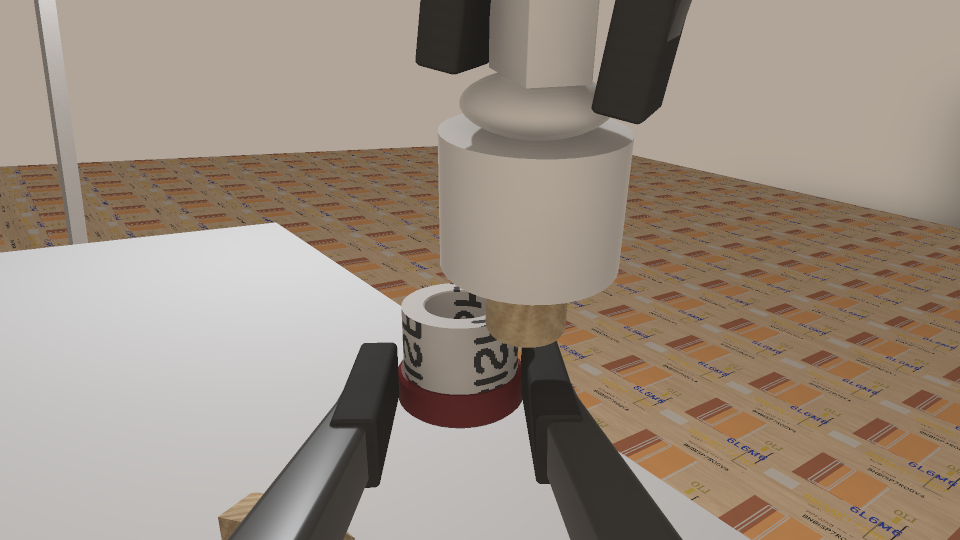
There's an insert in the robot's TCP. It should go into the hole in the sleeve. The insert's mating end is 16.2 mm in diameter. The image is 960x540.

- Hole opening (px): (460,303)
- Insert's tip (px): (525,326)
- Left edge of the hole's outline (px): (424,303)
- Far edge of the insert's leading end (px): (523,307)
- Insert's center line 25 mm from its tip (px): (530,212)
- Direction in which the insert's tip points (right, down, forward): [-0.01, 0.89, 0.45]
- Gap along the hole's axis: 2.4 mm
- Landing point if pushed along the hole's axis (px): (525,337)
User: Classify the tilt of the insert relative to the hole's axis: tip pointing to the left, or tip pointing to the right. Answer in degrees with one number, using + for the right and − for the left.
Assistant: -1
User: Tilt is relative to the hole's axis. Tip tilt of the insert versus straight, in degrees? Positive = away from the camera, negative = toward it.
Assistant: +7°
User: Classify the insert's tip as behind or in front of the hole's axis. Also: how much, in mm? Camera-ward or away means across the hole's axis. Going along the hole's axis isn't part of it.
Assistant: 17.2 mm in front
